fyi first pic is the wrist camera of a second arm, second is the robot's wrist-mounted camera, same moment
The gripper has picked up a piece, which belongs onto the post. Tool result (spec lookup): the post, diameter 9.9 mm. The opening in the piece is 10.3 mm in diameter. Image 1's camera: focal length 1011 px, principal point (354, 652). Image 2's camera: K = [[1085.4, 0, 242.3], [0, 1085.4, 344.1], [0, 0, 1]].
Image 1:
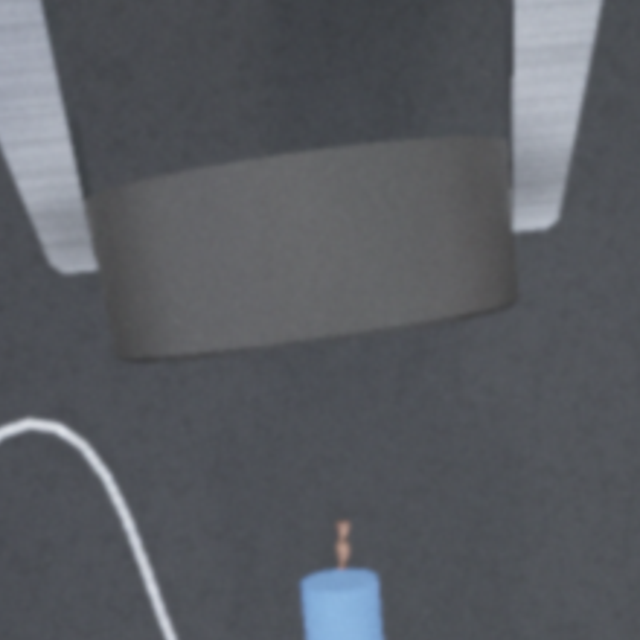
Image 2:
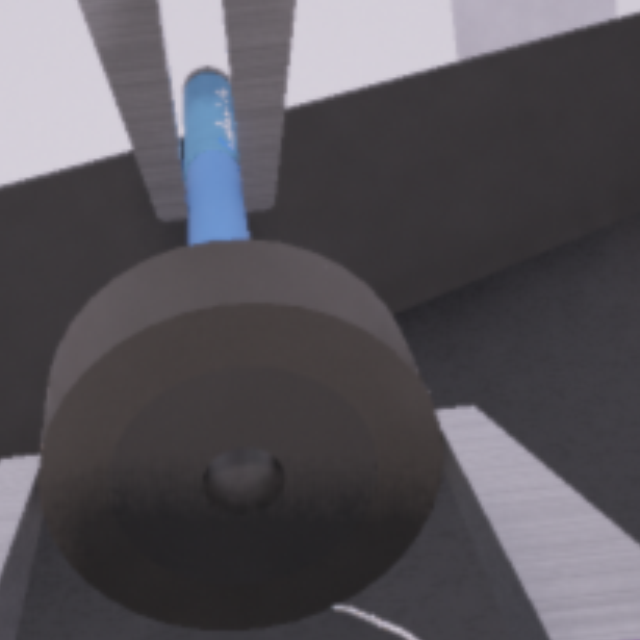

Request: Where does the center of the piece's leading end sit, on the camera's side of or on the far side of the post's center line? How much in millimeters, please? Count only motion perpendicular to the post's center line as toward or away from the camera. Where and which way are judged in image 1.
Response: 5.4 mm to the far side
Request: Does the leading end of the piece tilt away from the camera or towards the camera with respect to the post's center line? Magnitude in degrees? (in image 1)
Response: 0 deg
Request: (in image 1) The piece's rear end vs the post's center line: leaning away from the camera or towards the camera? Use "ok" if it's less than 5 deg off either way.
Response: ok
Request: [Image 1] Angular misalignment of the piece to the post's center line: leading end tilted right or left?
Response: Right
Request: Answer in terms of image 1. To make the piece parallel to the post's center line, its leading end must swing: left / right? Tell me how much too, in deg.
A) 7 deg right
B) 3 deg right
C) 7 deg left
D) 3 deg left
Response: D
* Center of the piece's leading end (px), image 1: (317, 331)
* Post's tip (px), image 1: (339, 580)
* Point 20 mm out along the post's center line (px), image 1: (324, 425)
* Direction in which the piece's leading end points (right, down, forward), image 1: [0.13, 0.92, 0.36]
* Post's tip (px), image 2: (220, 266)
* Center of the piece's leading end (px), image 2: (231, 402)
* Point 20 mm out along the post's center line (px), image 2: (224, 329)
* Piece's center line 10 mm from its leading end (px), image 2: (238, 445)
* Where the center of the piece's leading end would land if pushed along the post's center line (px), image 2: (223, 296)
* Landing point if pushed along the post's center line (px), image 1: (339, 568)
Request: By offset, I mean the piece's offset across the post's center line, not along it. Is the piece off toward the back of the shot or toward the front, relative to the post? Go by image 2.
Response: Toward the back
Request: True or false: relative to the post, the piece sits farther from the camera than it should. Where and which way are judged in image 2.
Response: True
